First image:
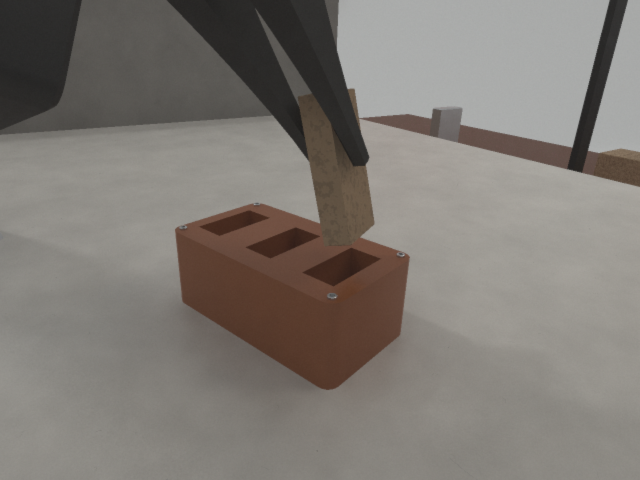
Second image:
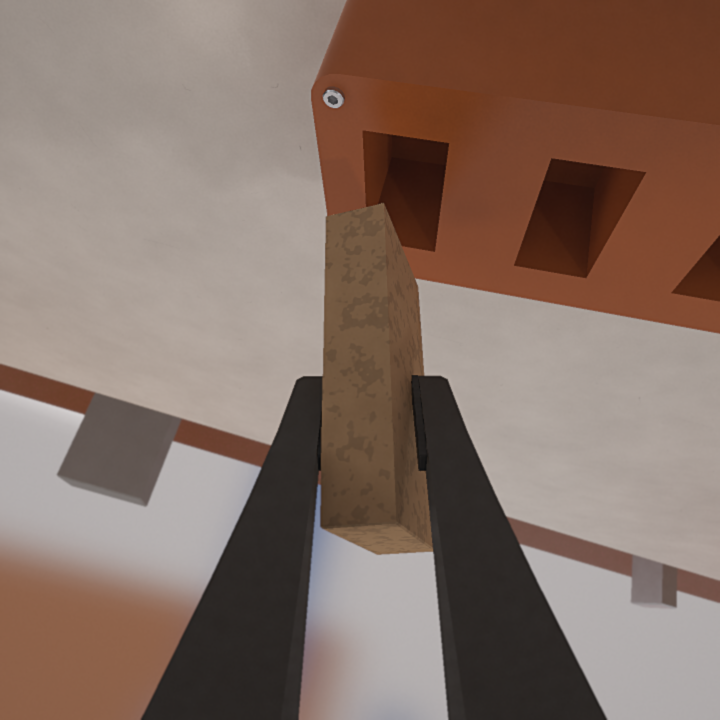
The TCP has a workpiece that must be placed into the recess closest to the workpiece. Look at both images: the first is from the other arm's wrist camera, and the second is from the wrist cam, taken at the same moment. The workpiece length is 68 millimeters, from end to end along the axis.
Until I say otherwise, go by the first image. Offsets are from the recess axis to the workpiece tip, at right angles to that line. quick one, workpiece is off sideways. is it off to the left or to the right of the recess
to the right

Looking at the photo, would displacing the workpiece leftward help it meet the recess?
Yes

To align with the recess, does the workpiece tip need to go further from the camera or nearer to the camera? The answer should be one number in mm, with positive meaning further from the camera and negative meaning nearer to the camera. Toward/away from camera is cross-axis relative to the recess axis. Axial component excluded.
0.9

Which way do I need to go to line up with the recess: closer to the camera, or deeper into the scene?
Deeper into the scene.

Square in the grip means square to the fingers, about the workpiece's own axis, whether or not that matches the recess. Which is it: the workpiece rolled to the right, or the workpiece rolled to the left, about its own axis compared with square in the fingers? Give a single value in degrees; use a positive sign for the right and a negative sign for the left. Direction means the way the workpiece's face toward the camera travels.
17

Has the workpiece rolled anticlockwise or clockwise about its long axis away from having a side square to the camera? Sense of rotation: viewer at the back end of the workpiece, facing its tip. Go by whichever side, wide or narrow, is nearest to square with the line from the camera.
Clockwise

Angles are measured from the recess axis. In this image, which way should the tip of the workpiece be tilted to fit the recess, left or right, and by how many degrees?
Left, 12 degrees

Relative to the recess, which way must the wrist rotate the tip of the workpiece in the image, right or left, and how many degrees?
Left, 12 degrees

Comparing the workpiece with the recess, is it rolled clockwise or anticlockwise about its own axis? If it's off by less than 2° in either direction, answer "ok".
Anticlockwise

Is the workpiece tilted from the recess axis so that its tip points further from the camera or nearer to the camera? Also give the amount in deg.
8° nearer

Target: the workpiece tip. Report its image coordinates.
[350, 234]

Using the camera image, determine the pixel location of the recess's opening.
[343, 265]

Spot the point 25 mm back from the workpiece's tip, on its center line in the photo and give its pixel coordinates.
[342, 185]

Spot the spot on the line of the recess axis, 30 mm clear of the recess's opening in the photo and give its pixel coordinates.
[346, 210]

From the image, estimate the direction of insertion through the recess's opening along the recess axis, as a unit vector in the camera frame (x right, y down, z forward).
[-0.03, 0.92, 0.40]

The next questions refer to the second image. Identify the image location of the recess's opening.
[402, 198]

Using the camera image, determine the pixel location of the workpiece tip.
[376, 253]

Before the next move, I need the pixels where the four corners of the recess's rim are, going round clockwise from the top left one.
[362, 130], [449, 143], [435, 252], [367, 240]

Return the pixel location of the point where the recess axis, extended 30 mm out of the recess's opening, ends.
[376, 295]

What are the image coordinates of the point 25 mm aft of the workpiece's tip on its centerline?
[378, 343]

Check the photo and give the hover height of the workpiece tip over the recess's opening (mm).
17.6

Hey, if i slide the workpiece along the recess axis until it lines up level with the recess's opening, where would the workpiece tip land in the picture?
[391, 198]

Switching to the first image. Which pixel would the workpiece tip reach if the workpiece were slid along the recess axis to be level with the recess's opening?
[348, 266]
